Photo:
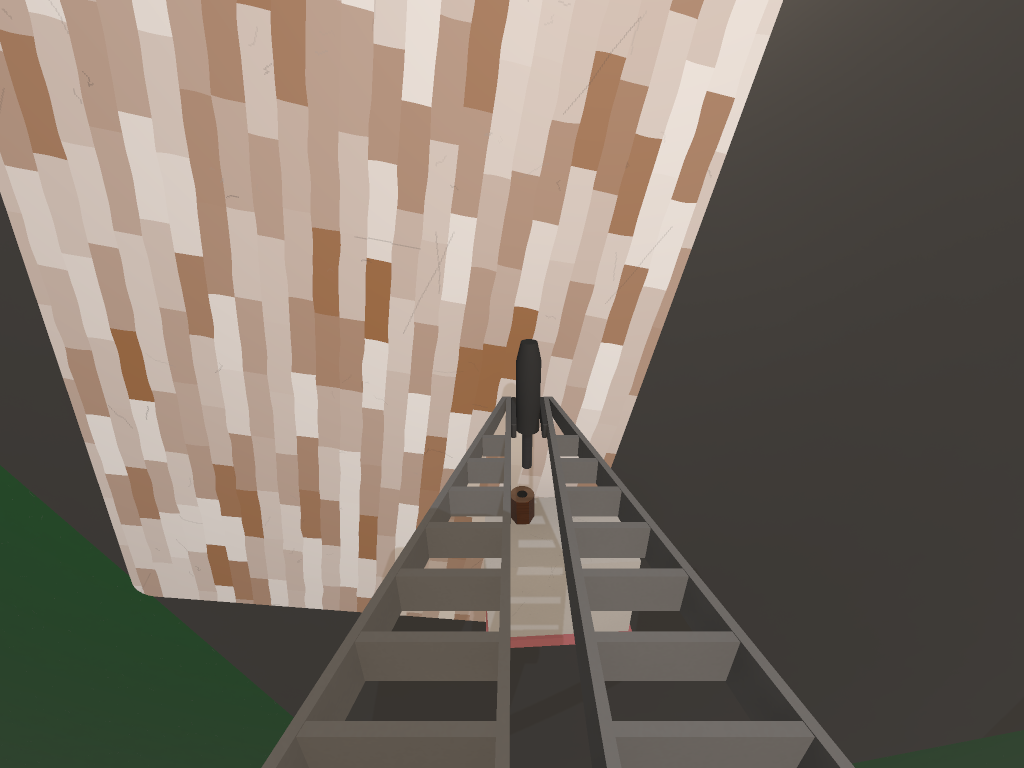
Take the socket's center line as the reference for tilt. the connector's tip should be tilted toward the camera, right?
no

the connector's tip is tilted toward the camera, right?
yes

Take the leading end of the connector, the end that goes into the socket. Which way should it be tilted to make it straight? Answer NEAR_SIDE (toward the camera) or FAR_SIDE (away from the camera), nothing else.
FAR_SIDE

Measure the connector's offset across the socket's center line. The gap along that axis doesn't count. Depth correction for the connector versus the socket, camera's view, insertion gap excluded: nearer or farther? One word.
farther

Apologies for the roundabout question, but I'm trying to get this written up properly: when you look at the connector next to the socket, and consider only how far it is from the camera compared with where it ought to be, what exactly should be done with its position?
Move it farther from the camera

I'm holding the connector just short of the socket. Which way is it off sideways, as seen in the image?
Right.

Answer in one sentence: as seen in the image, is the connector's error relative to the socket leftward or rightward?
Its error is rightward.
